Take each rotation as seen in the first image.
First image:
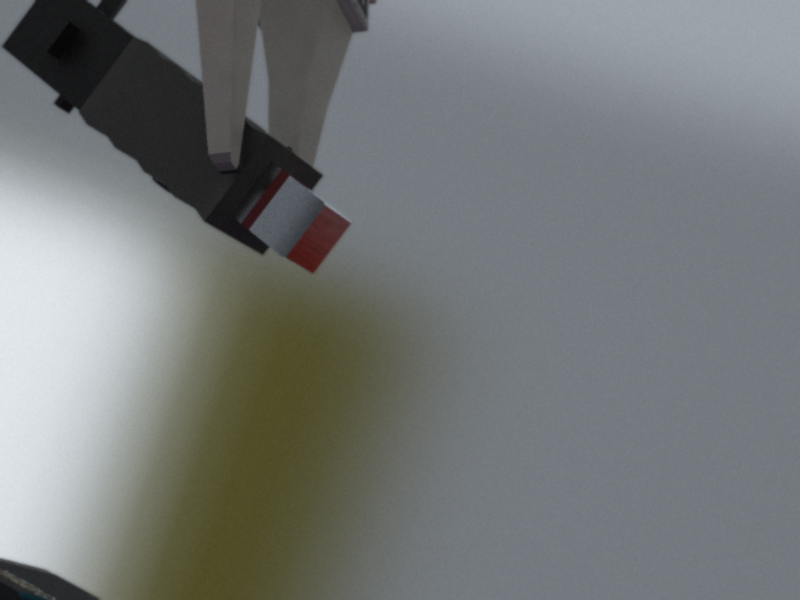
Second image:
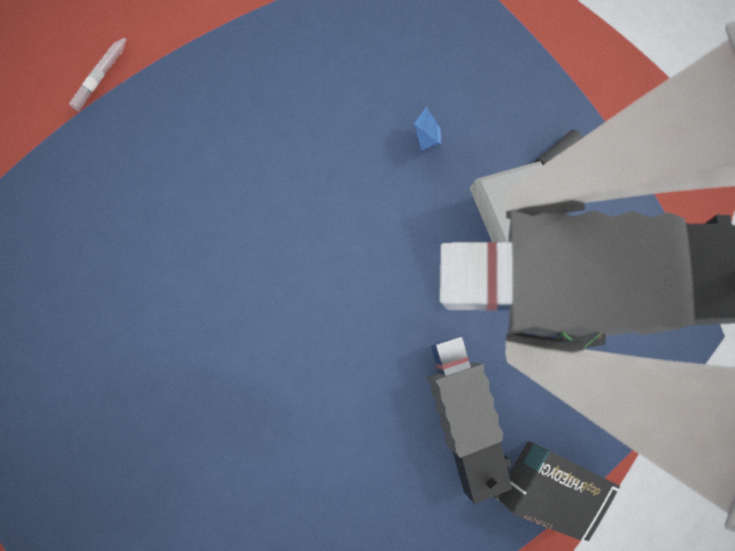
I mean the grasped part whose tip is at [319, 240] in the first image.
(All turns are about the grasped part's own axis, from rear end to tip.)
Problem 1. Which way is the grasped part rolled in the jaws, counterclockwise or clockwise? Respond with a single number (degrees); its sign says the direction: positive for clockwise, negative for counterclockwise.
-11
